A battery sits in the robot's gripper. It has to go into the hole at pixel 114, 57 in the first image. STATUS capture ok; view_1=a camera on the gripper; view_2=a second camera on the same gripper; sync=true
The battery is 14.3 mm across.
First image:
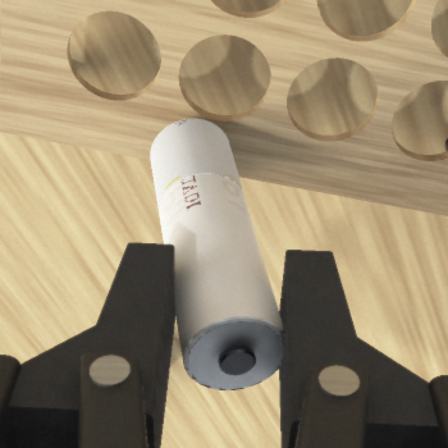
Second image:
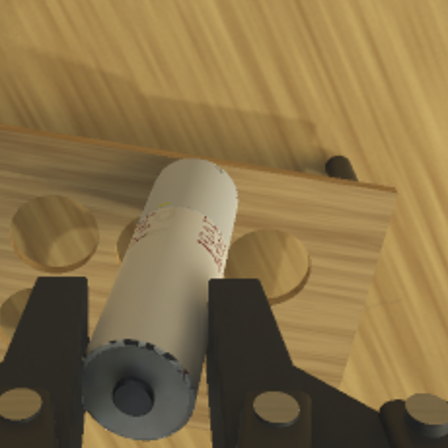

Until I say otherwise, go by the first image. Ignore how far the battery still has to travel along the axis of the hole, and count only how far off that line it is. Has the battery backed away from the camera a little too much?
Yes
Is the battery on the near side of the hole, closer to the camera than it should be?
No
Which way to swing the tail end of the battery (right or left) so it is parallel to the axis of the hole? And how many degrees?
left, 10.7°
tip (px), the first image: (190, 153)
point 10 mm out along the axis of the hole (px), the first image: (105, 85)
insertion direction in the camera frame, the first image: [0.04, -0.68, 0.73]
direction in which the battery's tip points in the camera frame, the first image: [-0.15, -0.69, 0.71]
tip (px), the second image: (195, 196)
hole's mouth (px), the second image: (266, 268)
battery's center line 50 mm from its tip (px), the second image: (134, 393)
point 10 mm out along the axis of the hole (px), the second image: (273, 301)
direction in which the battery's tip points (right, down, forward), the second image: [0.20, -0.32, 0.92]
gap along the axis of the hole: 3 mm
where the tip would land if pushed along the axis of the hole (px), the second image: (194, 187)
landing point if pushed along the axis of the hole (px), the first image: (191, 144)
